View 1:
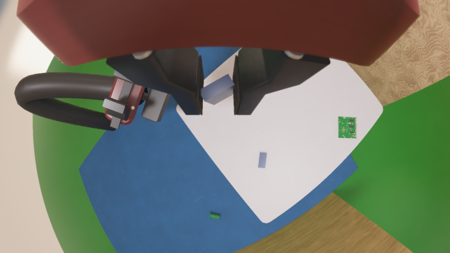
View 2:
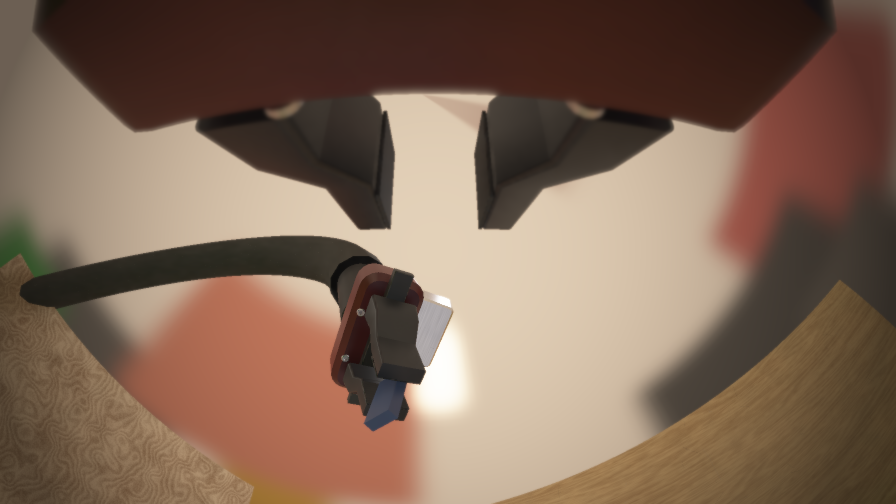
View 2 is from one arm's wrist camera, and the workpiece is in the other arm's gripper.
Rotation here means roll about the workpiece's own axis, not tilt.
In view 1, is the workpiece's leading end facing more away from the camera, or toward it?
away
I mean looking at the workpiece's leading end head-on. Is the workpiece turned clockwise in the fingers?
yes
